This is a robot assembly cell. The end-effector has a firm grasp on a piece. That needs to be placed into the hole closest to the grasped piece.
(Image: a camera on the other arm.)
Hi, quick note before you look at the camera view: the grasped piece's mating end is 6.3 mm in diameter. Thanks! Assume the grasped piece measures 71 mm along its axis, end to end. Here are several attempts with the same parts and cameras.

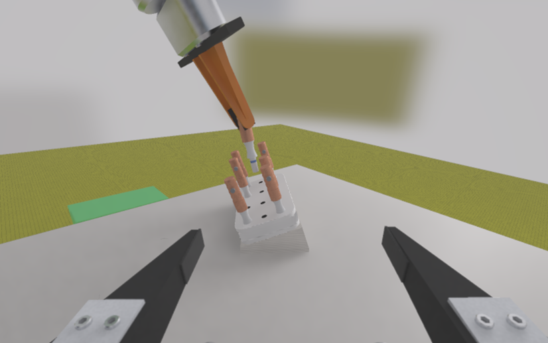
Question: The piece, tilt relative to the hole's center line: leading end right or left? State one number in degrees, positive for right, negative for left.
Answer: -6.9

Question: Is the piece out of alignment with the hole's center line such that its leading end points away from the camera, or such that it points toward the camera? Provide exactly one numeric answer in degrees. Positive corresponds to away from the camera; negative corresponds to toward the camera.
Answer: -3.1
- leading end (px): (255, 171)
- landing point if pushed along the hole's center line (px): (270, 211)

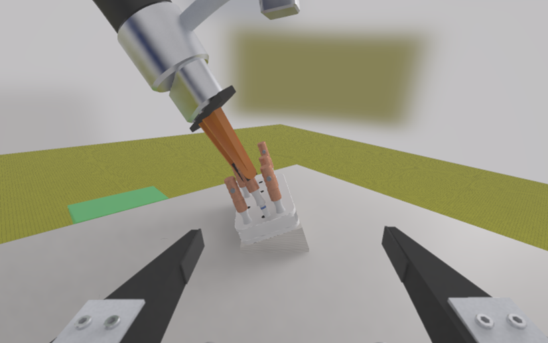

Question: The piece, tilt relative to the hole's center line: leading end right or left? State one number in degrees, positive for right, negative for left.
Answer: 5.8

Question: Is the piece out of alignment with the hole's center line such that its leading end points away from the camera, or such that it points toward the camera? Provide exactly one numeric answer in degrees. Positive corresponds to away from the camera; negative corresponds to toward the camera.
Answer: -11.7
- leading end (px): (267, 216)
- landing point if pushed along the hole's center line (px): (268, 218)

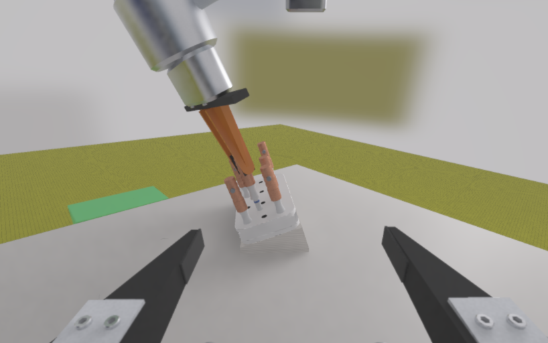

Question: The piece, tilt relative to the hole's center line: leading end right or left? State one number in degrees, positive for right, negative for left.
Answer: 0.0

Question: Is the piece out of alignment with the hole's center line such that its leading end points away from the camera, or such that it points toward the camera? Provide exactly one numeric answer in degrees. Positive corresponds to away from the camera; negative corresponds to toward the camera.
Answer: 0.0
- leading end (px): (260, 209)
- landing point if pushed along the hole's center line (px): (262, 216)

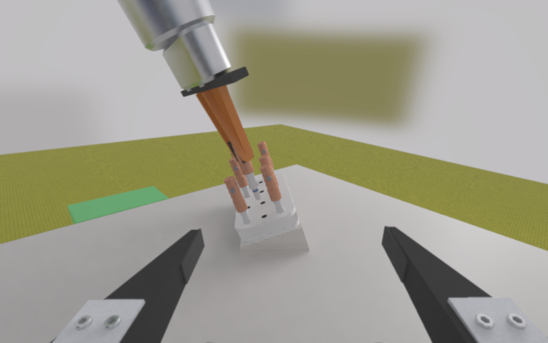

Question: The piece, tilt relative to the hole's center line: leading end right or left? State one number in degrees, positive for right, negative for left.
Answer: -0.4

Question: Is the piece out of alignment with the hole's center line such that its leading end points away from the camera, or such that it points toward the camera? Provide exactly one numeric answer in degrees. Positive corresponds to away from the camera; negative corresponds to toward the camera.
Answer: 0.8
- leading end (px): (258, 198)
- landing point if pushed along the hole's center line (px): (265, 216)

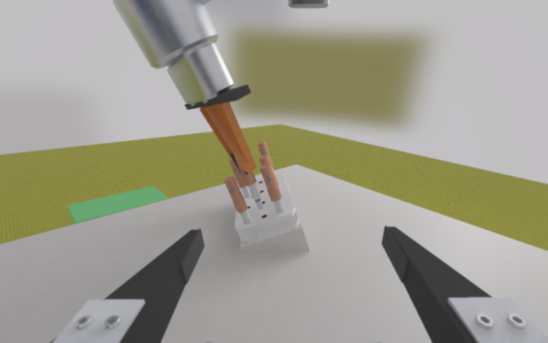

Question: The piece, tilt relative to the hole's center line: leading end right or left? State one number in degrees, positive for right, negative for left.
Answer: 0.0

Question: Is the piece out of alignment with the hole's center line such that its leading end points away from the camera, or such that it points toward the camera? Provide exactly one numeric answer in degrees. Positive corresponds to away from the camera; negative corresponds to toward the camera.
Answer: 0.0
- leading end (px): (261, 208)
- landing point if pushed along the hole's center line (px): (264, 216)

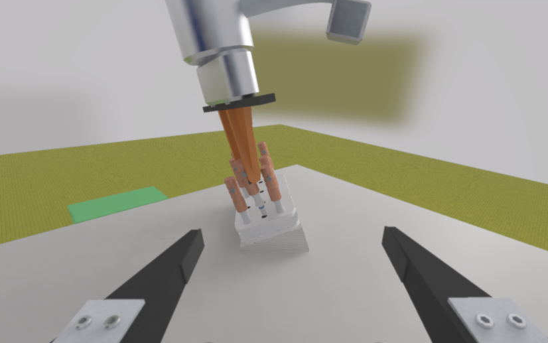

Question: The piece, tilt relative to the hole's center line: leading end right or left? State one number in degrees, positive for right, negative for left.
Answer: 3.9

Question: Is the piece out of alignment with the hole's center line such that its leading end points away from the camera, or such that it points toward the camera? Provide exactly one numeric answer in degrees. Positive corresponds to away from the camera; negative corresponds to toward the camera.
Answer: 9.7
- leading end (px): (264, 213)
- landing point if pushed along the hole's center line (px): (265, 215)

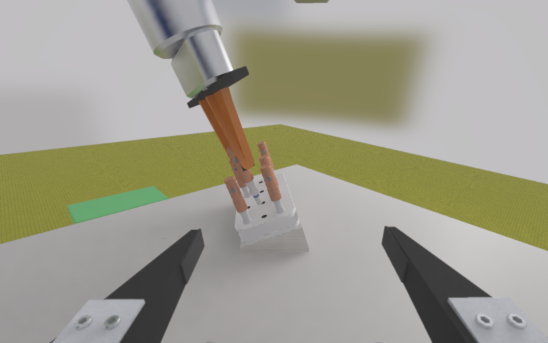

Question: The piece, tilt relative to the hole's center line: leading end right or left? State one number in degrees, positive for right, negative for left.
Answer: 4.2

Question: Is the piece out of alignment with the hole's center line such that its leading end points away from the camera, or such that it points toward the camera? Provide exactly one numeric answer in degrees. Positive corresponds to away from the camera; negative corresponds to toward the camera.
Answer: 9.0
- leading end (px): (259, 203)
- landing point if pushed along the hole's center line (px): (264, 215)

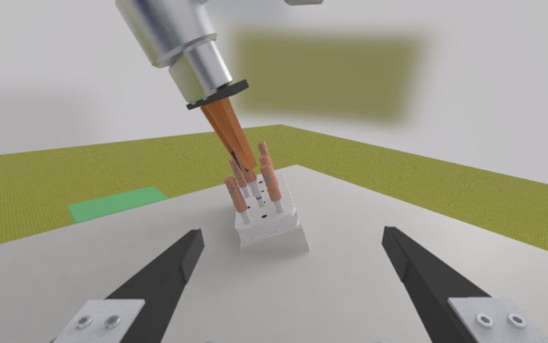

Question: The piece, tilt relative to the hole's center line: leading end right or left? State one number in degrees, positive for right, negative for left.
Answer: 0.8

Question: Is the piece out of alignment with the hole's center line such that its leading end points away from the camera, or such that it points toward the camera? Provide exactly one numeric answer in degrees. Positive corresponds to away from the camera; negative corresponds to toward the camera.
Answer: -2.0
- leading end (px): (262, 206)
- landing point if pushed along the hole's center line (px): (265, 215)
